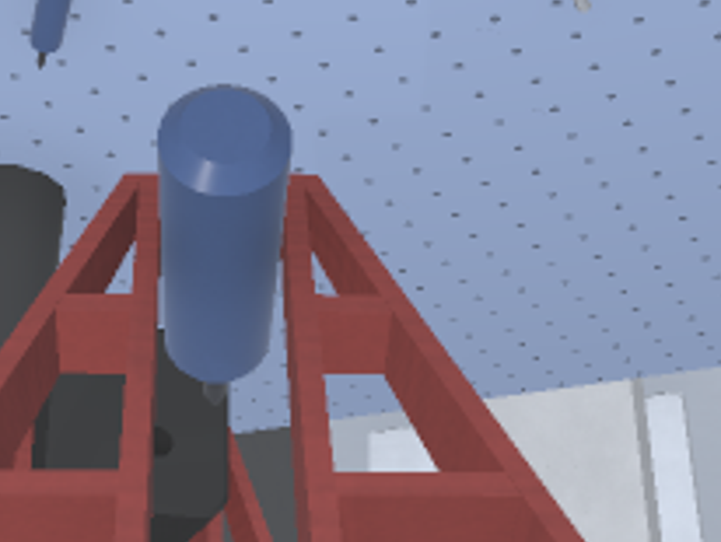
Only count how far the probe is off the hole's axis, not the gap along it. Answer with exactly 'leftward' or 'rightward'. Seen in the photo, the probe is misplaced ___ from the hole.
rightward

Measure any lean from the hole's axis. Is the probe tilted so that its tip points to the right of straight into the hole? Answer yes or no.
yes

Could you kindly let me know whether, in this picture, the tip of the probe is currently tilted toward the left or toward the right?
The tip is tilted toward the right.
